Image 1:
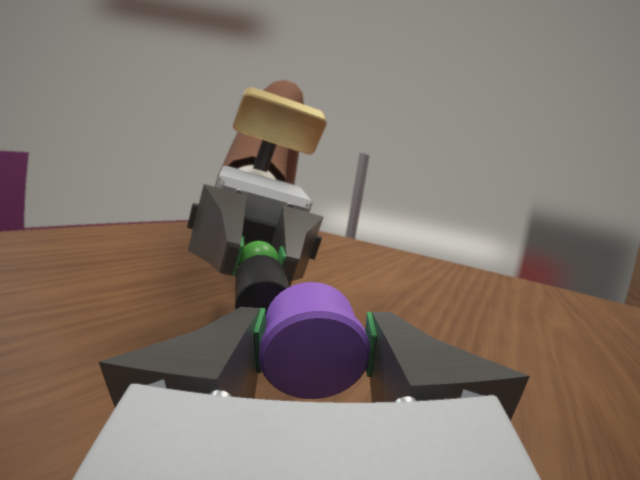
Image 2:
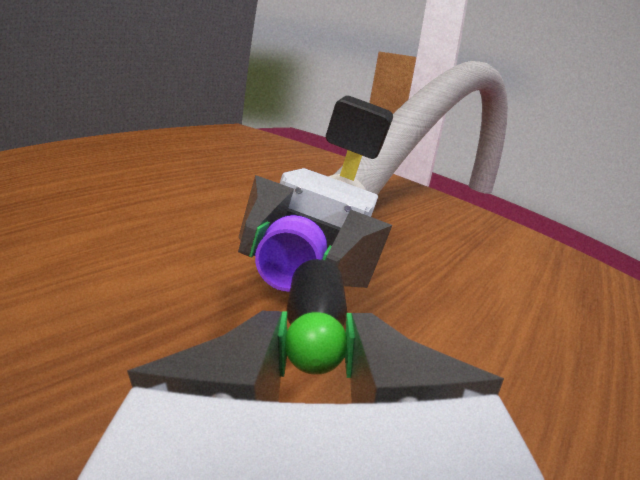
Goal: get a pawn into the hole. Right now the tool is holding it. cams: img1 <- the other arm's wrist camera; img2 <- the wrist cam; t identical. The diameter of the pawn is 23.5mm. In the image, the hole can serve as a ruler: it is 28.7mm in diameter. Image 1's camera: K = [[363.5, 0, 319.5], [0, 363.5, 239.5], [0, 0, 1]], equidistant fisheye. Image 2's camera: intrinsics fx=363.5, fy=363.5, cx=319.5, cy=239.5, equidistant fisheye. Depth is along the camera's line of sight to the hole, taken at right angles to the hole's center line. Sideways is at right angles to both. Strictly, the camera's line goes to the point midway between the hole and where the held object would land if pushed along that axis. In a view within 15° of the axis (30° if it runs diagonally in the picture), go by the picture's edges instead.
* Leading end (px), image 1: x=264, y=307
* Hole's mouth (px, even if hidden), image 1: x=309, y=322
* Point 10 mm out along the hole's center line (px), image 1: x=307, y=308
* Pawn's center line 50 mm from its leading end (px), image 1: x=258, y=260
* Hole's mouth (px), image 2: x=287, y=261
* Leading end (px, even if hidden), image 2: x=317, y=282
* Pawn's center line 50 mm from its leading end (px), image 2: x=316, y=346
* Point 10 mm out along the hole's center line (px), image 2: x=283, y=268
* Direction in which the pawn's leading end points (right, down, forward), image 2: [0.00, -0.31, 0.95]
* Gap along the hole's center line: 12 mm
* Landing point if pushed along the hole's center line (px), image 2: x=319, y=273
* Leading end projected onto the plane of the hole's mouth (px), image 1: x=263, y=323
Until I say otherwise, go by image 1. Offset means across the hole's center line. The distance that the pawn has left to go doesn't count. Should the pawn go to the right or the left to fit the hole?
It should go to the right.
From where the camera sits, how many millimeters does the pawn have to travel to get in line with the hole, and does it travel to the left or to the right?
17 mm, to the right
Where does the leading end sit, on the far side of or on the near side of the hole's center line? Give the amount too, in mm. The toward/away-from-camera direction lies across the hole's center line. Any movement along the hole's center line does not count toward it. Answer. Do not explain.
0 mm
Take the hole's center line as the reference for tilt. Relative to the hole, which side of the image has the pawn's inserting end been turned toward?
Right
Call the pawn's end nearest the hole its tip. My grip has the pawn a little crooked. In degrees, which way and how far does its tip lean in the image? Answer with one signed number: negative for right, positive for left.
-5.7°
